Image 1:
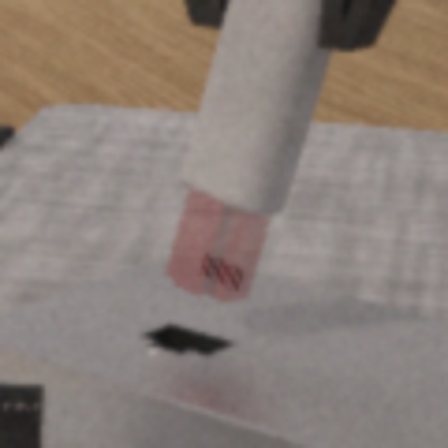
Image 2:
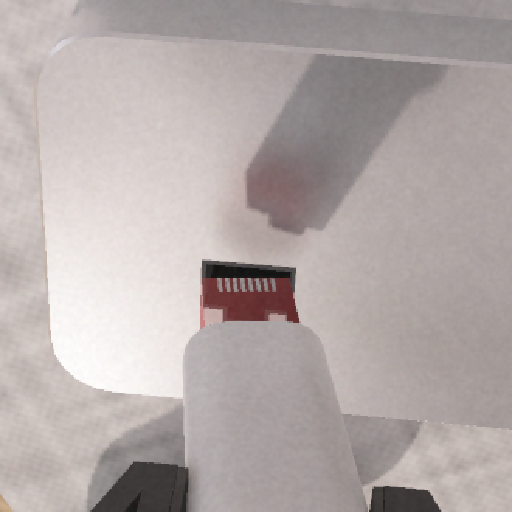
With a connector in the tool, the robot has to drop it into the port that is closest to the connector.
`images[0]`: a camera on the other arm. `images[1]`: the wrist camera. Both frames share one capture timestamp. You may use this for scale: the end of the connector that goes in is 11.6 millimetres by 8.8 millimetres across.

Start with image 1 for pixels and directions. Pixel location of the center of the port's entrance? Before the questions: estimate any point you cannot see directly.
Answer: (188,339)

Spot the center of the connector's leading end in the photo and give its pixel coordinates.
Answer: (205,287)

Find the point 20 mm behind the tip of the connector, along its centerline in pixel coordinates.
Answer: (241,164)

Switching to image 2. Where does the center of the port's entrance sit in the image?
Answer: (247,287)

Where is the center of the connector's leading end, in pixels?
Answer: (244,298)

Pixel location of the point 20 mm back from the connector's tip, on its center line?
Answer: (257,384)

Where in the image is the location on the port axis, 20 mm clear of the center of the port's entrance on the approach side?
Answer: (232,383)

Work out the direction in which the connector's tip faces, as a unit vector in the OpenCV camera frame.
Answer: [-0.10, -0.35, 0.93]

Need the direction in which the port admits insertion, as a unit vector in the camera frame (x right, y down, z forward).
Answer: [0.07, -0.47, 0.88]

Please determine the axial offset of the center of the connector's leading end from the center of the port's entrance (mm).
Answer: 8 mm

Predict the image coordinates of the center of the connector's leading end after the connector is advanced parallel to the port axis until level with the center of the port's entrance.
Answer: (249,265)

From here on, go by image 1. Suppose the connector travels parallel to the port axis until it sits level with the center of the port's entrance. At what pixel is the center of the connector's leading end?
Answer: (203,334)

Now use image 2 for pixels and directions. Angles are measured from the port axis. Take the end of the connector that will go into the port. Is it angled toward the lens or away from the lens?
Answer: Away from the lens

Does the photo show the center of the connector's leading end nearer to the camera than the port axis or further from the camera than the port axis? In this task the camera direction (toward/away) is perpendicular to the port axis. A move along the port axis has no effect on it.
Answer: nearer

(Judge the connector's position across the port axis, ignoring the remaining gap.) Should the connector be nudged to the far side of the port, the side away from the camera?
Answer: Yes

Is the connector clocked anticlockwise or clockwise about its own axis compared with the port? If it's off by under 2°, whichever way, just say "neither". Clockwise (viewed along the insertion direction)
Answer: neither

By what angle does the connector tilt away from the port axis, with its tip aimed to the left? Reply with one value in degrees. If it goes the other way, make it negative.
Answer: 8.7

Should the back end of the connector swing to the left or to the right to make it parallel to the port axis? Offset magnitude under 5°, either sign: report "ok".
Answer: left

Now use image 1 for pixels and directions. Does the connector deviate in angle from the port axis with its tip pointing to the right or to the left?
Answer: left

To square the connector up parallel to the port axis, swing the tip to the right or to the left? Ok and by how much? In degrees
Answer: right, 12.2°
